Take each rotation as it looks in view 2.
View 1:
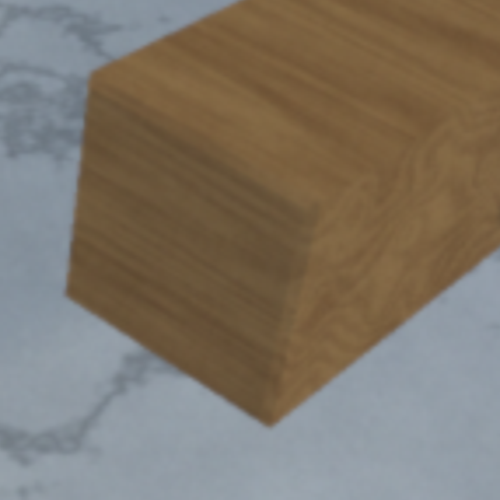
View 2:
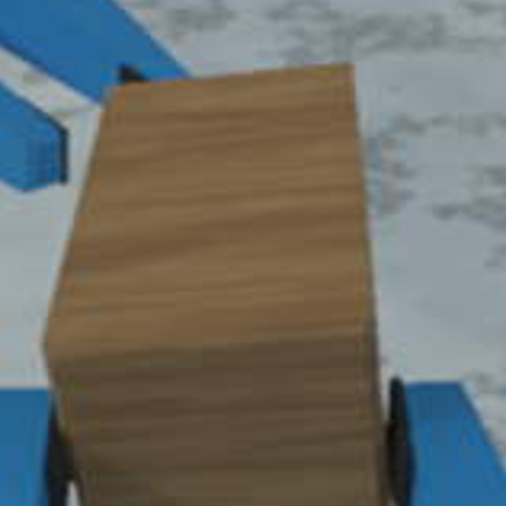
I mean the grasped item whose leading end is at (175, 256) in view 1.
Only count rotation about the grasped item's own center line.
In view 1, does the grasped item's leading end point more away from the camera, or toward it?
toward
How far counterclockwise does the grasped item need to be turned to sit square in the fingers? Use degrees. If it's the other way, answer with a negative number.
-6.7
